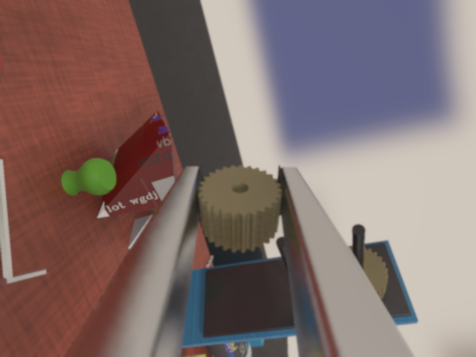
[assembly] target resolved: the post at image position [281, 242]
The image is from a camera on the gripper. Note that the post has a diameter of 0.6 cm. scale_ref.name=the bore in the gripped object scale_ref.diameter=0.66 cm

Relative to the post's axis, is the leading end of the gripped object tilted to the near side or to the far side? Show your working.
Leading end at [239, 223]
10 mm back along its center line: [240, 205]
If it were straight, that would be at [233, 210]
The difference has a component of 3.2 px to the far side
At about 1.97 px/mm, that's 3.2 / 1.97 = 1.6 mm
Its tail end leans asin(1.6 / 10) = 9° that way, so its leading end points to the near side
Answer: near side

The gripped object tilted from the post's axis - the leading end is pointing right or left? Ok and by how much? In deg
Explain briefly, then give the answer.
Leading end at [239, 223]
10 mm back along its center line: [240, 205]
If it were straight, that would be at [233, 210]
The difference has a component of 8.2 px right
At about 2.46 px/mm, that's 8.2 / 2.46 = 3.3 mm
Its tail end leans asin(3.3 / 10) = 19° that way, so its leading end points left
Answer: left, 19°

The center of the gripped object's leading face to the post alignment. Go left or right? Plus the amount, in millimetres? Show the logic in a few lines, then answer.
Leading end at [239, 223], post at [281, 242]
Gap along the axis ≈ 29.7 mm
Pushed straight on, it lands at [256, 253]
Its miss has a component of 28.1 px left
Scale that way ≈ 2.01 px/mm
Offset = 28.1 / 2.01 = 14.0 mm
Answer: right, 14.0 mm
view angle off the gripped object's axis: 46°
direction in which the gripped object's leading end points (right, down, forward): [0.00, 0.81, 0.58]
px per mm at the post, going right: 2.0
